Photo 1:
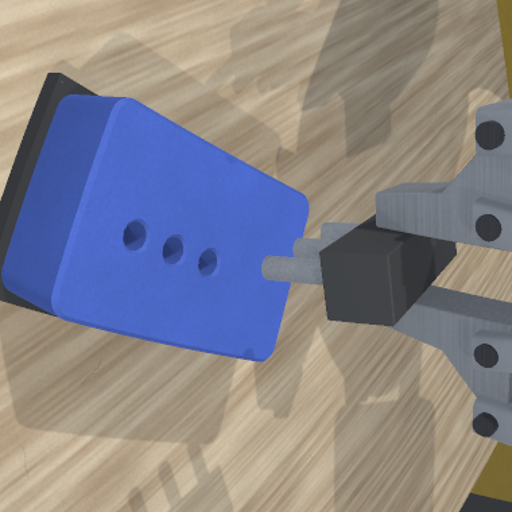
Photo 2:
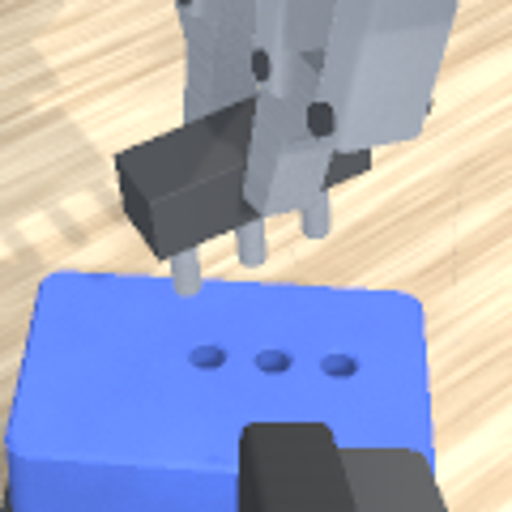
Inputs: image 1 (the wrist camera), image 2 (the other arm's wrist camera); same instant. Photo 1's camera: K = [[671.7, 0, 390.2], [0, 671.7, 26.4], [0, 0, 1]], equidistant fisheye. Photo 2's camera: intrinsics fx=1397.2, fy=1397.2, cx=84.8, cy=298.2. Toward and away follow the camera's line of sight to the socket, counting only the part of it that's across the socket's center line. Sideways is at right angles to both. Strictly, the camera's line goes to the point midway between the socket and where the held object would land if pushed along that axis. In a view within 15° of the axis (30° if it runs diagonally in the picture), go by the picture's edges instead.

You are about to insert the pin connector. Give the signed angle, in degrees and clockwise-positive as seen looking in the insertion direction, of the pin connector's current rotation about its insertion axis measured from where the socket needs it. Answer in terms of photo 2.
-30°
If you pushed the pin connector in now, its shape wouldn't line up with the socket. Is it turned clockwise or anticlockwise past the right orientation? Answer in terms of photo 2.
It's turned anticlockwise past it.
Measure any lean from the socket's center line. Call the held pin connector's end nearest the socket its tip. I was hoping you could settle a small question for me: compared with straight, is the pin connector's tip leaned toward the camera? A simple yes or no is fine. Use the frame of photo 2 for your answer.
No
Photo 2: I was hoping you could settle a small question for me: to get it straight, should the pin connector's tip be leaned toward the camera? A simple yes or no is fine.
Yes
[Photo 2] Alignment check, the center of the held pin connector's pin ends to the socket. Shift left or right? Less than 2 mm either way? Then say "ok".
Right
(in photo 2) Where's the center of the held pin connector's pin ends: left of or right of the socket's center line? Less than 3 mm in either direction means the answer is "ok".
Left
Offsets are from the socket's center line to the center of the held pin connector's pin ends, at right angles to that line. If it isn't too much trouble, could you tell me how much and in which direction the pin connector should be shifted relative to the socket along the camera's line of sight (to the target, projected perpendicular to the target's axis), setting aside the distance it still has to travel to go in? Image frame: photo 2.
7.0 mm away from the camera
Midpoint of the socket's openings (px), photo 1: (175, 251)
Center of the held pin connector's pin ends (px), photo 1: (298, 248)
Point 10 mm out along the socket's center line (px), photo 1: (205, 259)
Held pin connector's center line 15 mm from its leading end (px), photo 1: (365, 253)
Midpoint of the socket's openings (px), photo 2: (272, 358)
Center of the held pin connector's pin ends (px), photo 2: (252, 257)
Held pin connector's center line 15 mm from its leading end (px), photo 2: (246, 192)
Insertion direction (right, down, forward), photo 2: [0.03, 0.74, 0.67]
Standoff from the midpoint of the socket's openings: 30.1 mm
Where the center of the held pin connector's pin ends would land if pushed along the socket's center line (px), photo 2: (244, 384)
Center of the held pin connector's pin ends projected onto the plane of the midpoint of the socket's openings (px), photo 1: (197, 228)
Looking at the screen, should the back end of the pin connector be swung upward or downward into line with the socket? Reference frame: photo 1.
downward
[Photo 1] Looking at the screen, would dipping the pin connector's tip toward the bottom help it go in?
No
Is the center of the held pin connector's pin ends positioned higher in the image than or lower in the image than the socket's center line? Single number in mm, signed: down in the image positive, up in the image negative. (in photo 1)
-6.4
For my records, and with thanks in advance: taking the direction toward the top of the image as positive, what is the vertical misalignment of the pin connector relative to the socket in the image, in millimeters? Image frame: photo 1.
+6.4 mm
